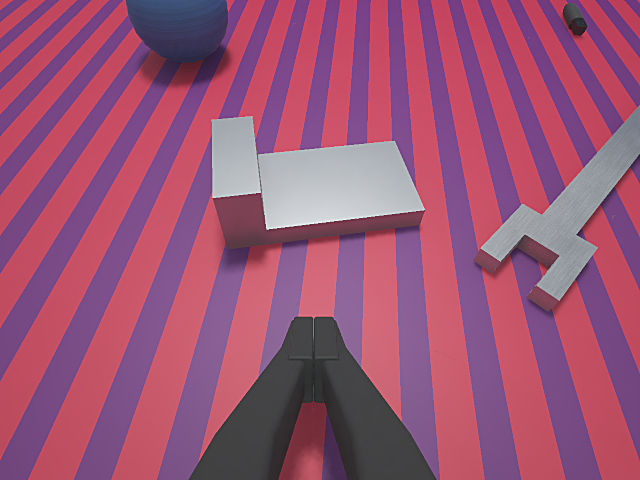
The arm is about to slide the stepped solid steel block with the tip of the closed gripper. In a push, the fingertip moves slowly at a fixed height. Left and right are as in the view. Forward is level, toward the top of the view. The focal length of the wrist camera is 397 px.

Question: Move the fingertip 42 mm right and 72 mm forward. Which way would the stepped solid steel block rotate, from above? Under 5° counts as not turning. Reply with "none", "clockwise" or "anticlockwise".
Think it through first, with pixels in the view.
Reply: The push goes from (313, 334) to (397, 201).
In the view, it goes mostly up.
The center of mass is at (295, 185). Projected to the push's height, it's at (295, 192).
The push's line passes right of the center of mass.
Pushing up, right of the center of mass, turns it counterclockwise.
Answer: anticlockwise

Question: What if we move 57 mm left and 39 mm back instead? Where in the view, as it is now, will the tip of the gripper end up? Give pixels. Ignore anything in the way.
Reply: (141, 441)

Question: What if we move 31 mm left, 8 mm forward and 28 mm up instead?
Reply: (225, 278)
